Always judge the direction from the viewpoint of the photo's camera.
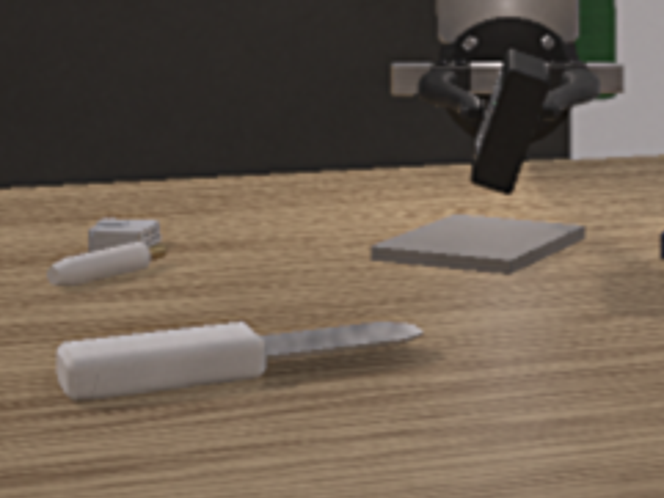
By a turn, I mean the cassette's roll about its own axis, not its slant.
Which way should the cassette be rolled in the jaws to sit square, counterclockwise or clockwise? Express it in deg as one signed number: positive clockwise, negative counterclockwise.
-19.3
